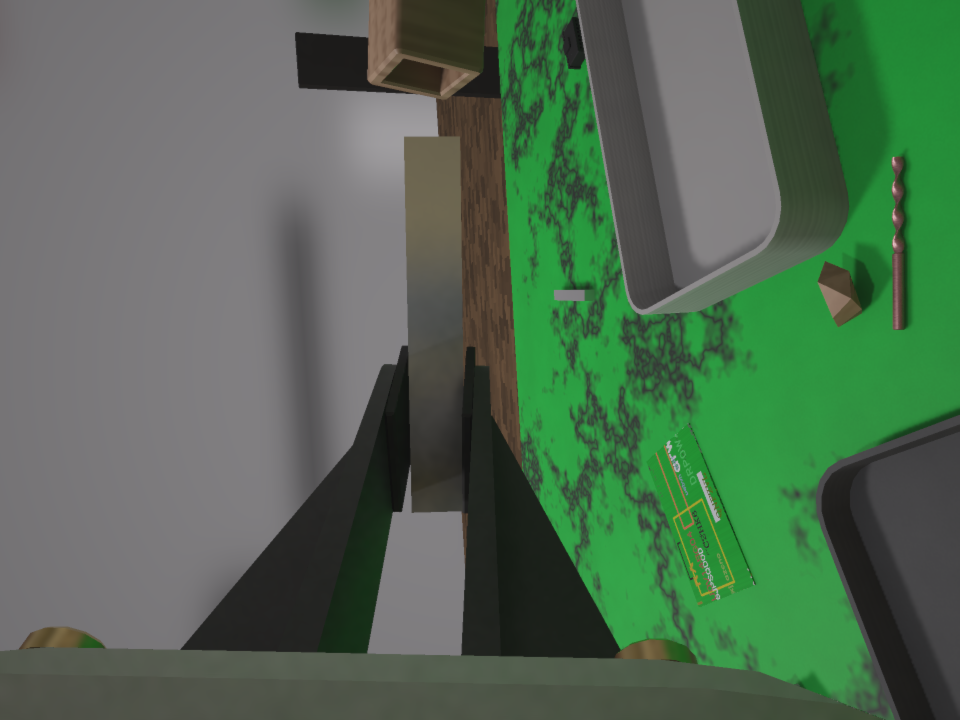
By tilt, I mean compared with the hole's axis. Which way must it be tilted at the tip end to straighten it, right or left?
right
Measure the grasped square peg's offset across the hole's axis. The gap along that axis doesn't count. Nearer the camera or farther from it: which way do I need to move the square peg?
Nearer the camera.
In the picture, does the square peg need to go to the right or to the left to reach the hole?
It needs to go to the left.
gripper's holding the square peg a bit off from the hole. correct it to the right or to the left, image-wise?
to the left
